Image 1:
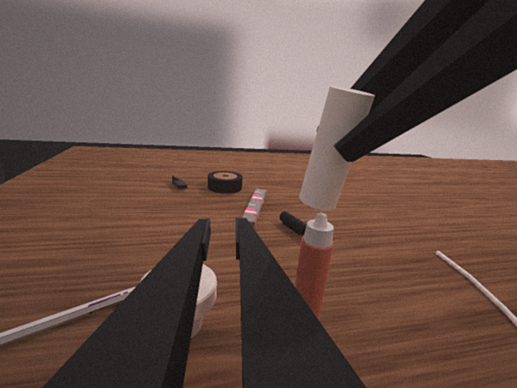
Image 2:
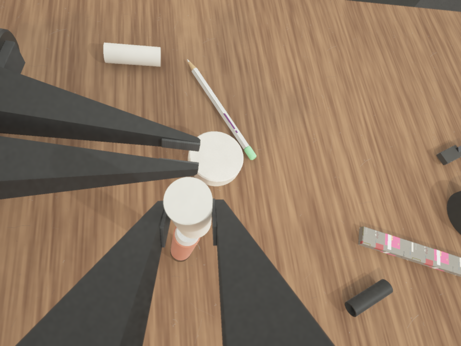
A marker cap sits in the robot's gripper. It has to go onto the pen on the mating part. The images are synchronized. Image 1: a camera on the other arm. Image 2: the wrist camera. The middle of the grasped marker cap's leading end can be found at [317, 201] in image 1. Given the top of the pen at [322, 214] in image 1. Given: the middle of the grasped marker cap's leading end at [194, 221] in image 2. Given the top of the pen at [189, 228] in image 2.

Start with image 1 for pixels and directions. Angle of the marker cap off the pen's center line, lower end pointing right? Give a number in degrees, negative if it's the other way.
-7
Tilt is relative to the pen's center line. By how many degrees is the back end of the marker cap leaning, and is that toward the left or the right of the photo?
7°, toward the right.
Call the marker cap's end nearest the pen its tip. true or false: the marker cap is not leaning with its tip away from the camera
false
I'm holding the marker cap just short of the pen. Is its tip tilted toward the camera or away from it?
Away from the camera.
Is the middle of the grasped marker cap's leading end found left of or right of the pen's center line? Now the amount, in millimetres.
left, 3.3 mm
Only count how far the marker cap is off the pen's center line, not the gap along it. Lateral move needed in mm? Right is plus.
3.3 mm
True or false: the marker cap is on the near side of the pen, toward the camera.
False
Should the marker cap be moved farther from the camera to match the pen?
No
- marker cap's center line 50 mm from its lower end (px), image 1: [350, 95]
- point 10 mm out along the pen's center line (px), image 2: [190, 224]
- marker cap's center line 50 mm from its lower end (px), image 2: [188, 201]
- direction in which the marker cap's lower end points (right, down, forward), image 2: [-0.07, 0.30, 0.95]
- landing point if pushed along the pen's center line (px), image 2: [193, 223]
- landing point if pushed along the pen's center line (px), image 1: [315, 212]
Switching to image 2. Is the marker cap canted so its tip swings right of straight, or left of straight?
Right
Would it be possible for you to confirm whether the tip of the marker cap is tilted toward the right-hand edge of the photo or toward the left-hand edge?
It is tilted toward the right-hand edge.
